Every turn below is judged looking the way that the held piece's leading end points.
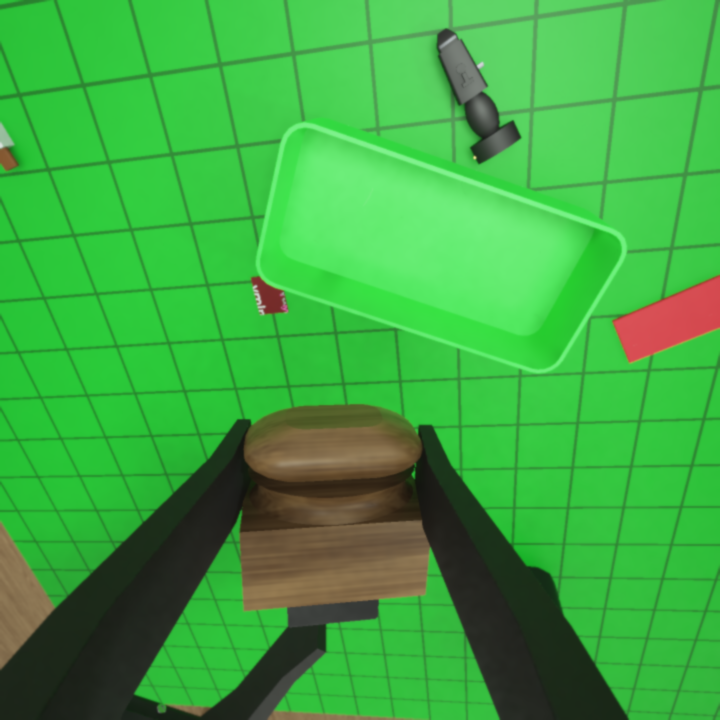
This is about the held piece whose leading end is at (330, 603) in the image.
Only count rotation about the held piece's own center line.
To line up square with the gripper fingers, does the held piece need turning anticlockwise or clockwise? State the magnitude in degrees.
9 deg clockwise
